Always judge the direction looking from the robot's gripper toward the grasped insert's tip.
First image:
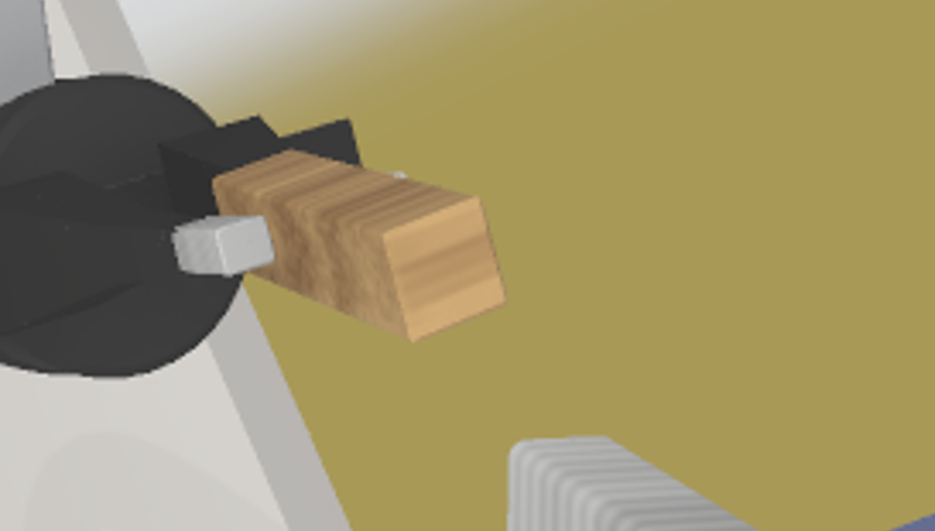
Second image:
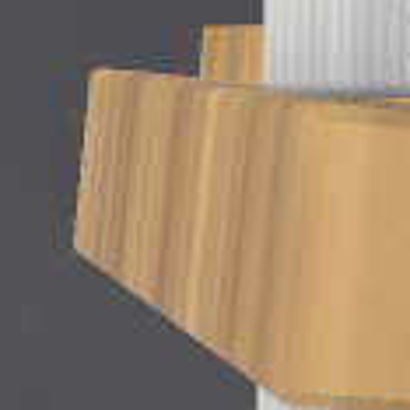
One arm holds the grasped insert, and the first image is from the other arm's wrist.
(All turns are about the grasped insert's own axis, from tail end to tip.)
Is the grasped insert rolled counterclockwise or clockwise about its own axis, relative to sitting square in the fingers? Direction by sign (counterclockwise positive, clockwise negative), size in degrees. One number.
-4
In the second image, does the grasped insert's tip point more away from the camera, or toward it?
Away
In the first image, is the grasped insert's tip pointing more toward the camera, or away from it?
Toward
